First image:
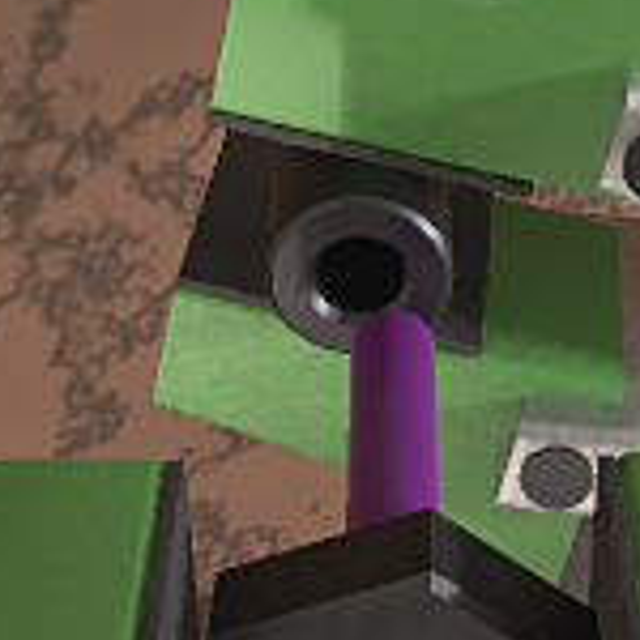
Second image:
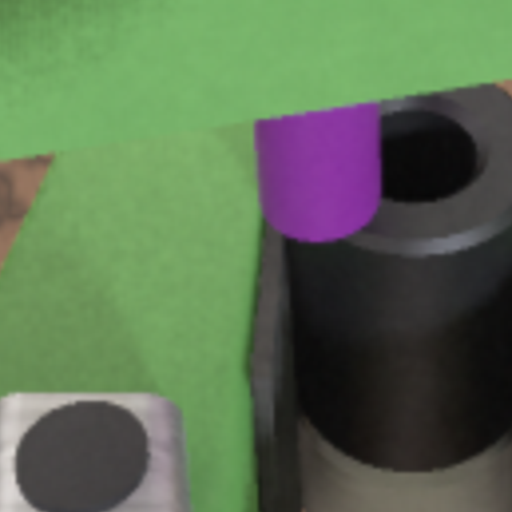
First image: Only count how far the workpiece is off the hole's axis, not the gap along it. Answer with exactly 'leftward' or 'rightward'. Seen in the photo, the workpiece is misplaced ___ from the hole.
rightward
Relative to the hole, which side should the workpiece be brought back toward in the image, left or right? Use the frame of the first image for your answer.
Left
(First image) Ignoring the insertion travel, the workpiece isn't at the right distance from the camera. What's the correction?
Bring it closer to the camera.
